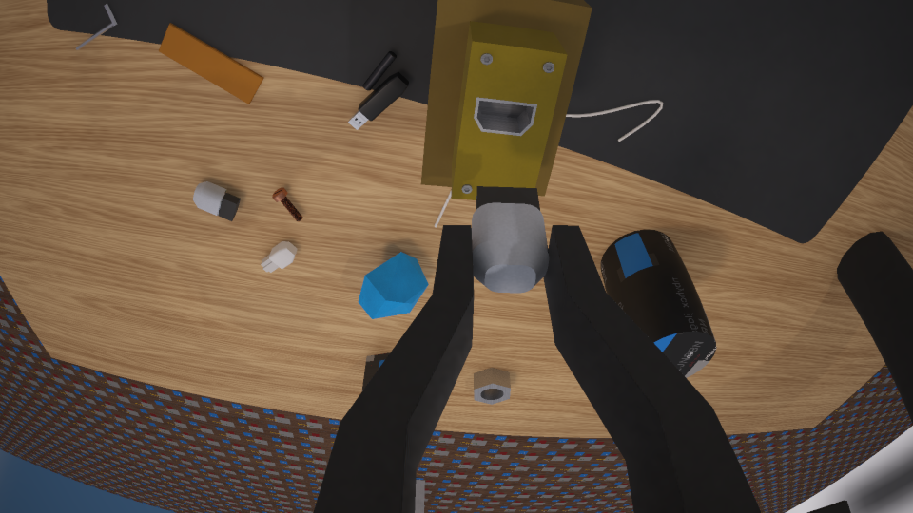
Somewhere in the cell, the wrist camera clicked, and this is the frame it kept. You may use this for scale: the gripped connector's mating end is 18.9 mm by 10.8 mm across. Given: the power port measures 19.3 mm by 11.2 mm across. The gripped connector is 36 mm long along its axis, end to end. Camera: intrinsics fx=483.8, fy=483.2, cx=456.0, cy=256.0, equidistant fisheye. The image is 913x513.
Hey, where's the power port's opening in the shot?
[504, 117]
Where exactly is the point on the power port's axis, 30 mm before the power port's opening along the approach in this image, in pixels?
[512, 161]
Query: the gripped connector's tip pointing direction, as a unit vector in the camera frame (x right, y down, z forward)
[0.05, -0.67, 0.74]
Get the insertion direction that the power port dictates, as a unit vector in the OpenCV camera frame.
[0.00, -0.68, 0.73]
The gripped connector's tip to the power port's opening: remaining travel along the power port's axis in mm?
30.3 mm
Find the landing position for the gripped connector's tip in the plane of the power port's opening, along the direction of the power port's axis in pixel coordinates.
[499, 152]
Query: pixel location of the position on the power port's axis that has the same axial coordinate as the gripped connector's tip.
[512, 162]
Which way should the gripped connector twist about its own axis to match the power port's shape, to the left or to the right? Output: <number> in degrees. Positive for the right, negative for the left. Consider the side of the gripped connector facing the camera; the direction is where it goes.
6
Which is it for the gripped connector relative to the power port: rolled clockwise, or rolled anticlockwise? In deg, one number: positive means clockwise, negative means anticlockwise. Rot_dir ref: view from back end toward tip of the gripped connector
-6
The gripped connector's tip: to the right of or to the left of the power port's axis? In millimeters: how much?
Left, 3.9 mm
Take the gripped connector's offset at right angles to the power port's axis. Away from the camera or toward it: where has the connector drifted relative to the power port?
Away from it
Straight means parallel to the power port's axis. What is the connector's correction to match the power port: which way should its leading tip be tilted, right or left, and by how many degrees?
Left, 3 degrees
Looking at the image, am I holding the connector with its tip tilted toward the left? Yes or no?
No
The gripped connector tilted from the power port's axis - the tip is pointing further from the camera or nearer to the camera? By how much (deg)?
Further, 1°
